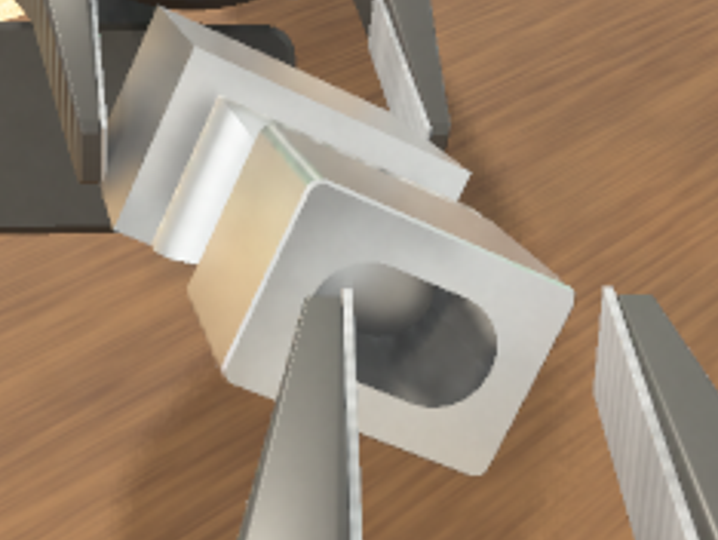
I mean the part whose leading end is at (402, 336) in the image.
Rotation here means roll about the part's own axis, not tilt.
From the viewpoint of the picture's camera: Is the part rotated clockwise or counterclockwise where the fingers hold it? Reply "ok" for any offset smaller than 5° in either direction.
clockwise
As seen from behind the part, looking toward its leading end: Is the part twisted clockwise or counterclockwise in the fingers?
counterclockwise
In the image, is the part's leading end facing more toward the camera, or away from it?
toward
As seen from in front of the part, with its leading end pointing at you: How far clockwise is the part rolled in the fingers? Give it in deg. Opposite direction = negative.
24
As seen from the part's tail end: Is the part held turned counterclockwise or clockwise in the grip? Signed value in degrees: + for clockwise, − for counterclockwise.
-24
